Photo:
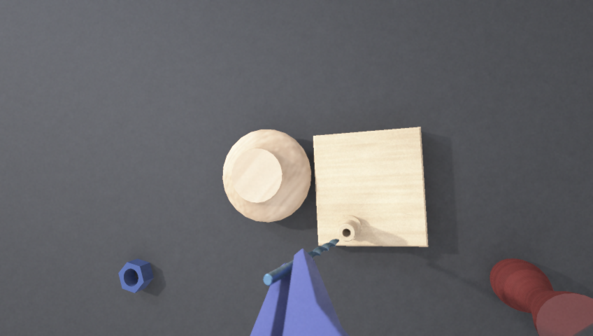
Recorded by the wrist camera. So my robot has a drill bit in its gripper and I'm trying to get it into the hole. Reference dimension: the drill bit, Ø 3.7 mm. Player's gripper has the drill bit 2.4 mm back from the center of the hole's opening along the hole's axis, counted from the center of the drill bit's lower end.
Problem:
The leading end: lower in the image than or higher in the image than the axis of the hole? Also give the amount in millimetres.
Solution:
Lower, 4 mm
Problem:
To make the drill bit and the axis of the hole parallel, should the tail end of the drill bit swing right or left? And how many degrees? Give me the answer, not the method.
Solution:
Right, 13°
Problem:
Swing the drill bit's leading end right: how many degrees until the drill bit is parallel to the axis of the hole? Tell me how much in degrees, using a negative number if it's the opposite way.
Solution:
-13
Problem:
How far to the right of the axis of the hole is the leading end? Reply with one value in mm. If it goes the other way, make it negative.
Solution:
-5
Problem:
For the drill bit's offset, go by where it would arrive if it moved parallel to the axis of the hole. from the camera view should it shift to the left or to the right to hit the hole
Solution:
to the right
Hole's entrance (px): (346, 232)
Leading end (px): (336, 241)
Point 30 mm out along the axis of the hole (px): (338, 245)
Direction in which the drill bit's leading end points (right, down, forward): [0.46, 0.02, 0.89]
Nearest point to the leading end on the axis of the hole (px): (346, 233)
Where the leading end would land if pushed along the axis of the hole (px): (337, 240)
